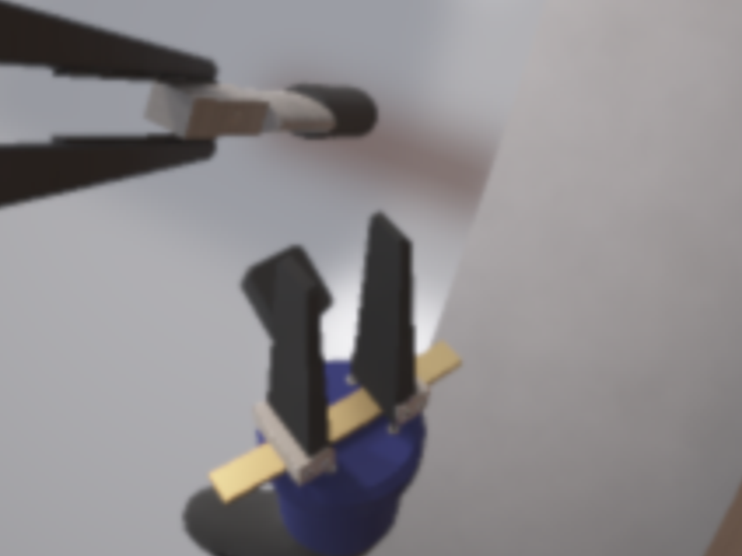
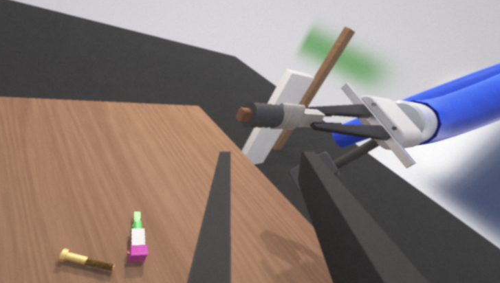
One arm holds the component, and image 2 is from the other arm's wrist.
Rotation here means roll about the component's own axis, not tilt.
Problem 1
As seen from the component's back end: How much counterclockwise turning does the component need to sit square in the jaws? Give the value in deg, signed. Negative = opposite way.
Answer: 18

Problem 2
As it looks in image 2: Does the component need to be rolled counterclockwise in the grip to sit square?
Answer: no

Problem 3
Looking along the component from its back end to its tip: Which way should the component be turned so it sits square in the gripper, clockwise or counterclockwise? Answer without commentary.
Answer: counterclockwise
